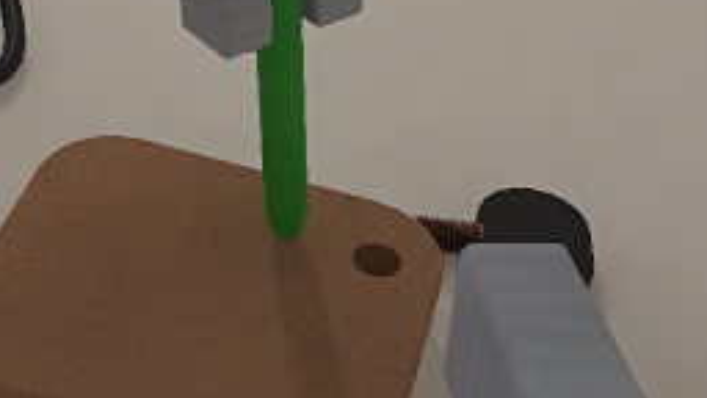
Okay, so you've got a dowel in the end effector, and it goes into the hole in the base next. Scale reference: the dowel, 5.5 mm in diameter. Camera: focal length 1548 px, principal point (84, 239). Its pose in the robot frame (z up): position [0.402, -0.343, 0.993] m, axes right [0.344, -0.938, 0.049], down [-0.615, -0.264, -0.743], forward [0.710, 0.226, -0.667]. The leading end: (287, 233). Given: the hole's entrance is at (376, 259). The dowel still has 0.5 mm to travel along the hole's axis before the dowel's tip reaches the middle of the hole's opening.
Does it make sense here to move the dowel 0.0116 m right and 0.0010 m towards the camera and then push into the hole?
No. Tilt the dowel's top 10 degrees right and 4 degrees towards the camera, pivoting on its leading end. Then make that move, and push it straight in.
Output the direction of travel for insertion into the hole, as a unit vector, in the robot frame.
[0.00, 0.00, -1.00]
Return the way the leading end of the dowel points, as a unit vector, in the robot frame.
[-0.05, -0.19, -0.98]
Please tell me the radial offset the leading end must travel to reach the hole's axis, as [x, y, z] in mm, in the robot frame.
[0.2, -11.6, 0.0]
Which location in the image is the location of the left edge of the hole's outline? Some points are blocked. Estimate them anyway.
(352, 254)
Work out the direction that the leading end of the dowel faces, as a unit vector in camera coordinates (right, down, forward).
[0.11, 0.81, 0.58]
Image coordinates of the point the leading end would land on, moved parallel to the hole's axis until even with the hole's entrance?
(287, 236)
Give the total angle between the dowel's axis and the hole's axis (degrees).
11 degrees
